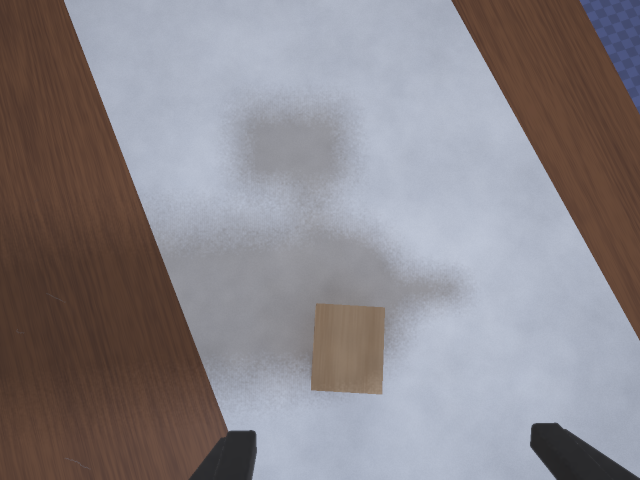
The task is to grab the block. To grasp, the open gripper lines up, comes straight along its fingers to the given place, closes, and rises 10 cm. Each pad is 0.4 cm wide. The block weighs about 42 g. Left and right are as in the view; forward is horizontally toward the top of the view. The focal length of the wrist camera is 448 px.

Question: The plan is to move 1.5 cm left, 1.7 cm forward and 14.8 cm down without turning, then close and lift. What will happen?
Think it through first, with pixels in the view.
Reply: Open fingertips: (261, 347) and (382, 345)
Their height above the table: 1.3 cm
Way in: clear.
The fingers overlap it by 3.2 cm from their tips.
Width at the pads: 3.7 cm
Once gripped, the pads press on it head-on.
Weight: about 42 g
Center of mass: (345, 346)
The pads can hold that.
Answer: It's held firmly, and lifts cleanly.
